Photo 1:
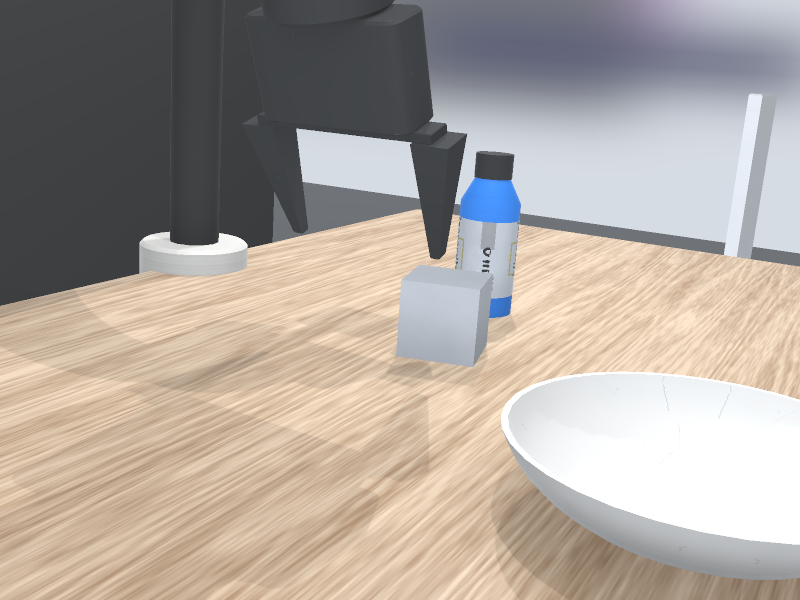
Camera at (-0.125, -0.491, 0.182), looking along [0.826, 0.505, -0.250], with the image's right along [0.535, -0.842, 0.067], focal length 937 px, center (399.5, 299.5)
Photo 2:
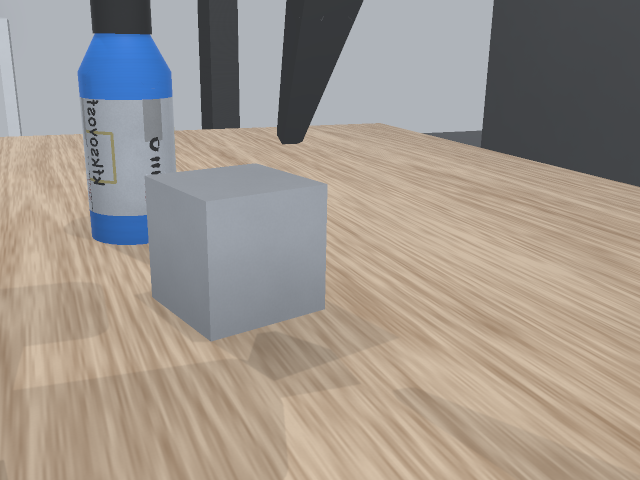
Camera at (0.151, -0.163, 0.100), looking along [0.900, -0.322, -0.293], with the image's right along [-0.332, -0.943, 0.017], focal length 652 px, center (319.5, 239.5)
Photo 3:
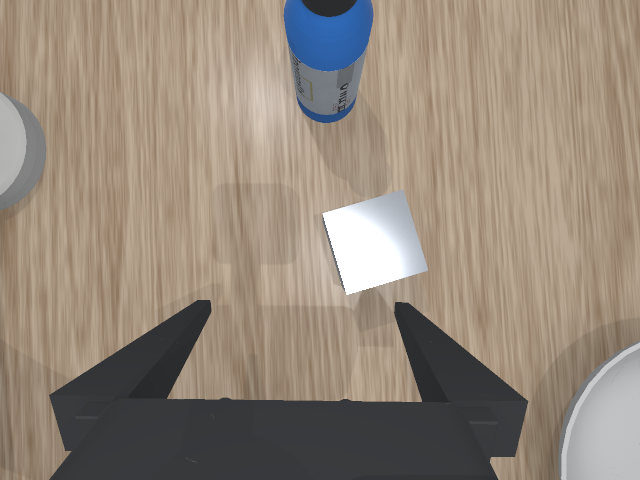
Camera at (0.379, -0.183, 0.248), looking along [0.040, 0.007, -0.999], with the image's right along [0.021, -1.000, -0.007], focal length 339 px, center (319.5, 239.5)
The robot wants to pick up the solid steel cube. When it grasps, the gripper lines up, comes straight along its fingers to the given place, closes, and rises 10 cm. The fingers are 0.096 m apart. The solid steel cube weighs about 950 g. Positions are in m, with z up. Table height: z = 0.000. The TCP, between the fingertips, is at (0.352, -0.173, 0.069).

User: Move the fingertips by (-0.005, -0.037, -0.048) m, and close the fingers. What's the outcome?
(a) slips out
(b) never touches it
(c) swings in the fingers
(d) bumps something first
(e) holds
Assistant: b

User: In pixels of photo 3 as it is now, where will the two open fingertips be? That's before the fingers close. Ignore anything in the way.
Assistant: (290, 303) and (435, 305)

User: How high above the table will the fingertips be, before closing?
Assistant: 0.021 m
